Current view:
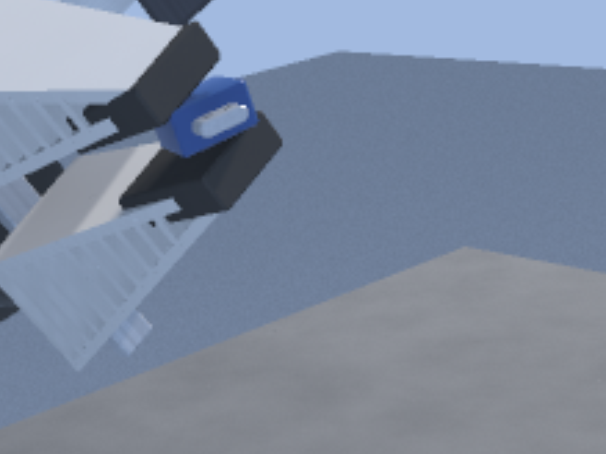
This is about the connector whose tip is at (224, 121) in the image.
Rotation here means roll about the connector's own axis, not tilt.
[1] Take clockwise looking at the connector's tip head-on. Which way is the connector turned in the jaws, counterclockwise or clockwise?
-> Clockwise
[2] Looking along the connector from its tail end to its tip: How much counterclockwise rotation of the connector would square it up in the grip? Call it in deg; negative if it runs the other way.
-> -19
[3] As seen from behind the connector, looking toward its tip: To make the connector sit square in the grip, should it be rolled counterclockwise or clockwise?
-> Clockwise
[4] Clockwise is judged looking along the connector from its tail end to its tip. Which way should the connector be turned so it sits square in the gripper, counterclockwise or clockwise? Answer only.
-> Clockwise
